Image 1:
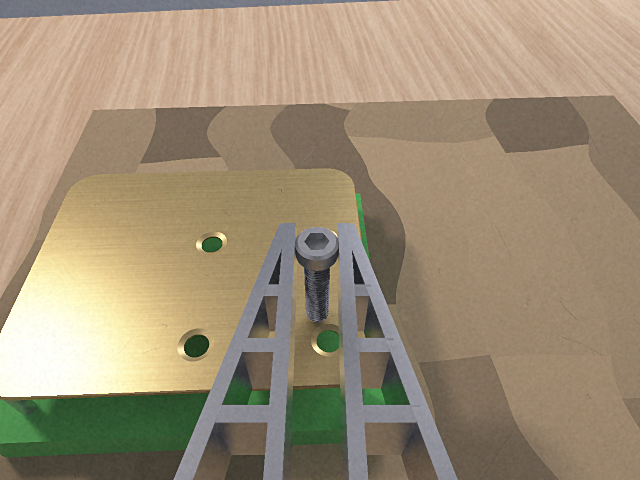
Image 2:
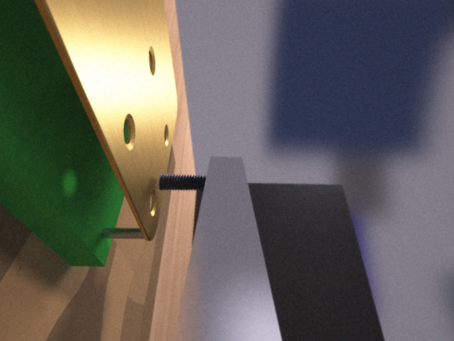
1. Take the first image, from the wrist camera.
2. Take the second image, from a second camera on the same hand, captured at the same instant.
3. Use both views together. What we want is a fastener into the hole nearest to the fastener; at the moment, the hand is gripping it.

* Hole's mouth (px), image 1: (328, 339)

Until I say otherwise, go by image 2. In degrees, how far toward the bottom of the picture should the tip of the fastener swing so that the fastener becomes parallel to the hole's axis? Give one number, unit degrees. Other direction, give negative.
0
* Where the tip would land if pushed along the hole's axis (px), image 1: (317, 316)
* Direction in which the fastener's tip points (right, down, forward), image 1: [0.00, 0.66, 0.75]
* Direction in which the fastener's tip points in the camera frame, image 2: [-1.00, -0.02, -0.02]
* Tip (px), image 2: (160, 182)

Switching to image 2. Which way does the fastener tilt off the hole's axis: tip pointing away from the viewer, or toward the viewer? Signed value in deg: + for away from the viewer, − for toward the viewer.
0
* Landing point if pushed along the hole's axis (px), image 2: (155, 182)
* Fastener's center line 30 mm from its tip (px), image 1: (316, 258)
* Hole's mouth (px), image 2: (153, 202)
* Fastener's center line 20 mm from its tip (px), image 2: (202, 182)
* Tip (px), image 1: (317, 312)
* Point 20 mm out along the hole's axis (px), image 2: (197, 203)

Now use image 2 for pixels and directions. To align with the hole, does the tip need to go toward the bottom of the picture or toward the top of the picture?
Down

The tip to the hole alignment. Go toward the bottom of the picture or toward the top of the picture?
Down

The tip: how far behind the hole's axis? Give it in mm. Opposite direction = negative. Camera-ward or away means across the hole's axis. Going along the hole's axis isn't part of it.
2

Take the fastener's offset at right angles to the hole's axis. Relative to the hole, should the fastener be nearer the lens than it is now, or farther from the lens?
Nearer
